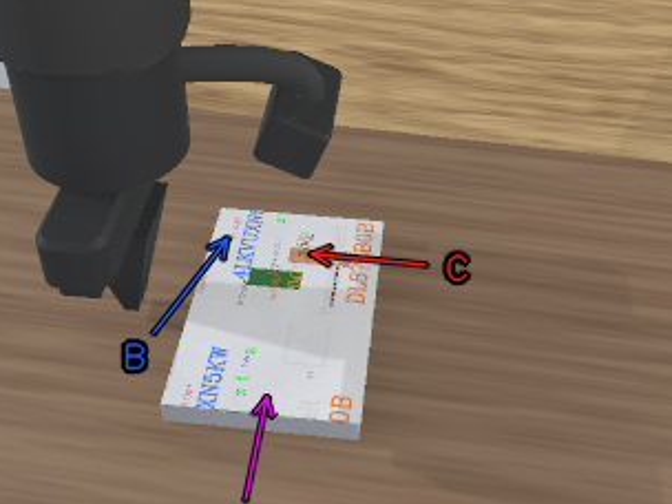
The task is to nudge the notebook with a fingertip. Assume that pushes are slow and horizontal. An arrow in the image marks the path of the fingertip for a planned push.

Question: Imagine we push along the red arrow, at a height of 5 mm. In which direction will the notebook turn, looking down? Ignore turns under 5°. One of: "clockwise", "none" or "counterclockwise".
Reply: counterclockwise
